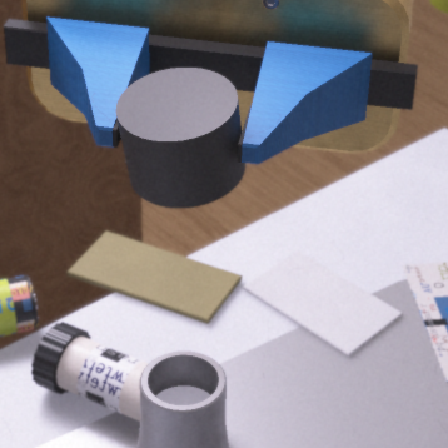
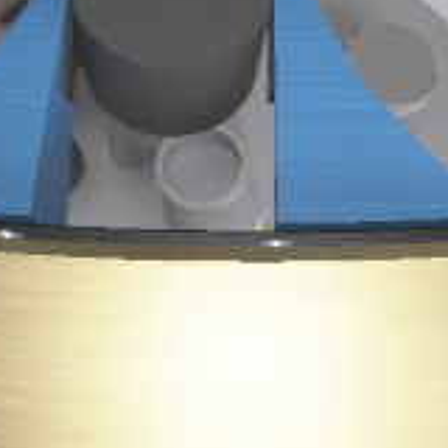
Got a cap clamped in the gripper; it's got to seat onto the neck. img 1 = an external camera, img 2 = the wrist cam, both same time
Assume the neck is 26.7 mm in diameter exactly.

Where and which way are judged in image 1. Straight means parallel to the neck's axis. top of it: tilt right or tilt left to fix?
right
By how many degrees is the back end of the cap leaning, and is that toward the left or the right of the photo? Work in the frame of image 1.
7°, toward the left.
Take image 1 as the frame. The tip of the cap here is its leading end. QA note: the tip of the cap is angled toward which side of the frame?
Right
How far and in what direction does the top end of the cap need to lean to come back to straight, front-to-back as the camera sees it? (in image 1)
5° away from the camera
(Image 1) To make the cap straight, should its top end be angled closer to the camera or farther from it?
It should be angled farther from the camera.
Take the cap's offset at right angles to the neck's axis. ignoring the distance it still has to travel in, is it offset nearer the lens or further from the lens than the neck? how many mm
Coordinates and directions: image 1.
further from the lens, 4.3 mm
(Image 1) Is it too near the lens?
No
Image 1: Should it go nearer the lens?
Yes
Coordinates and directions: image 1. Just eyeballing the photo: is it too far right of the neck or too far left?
It's too far right.
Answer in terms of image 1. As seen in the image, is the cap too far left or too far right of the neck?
Too far right
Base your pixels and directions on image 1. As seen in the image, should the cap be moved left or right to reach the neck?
Left
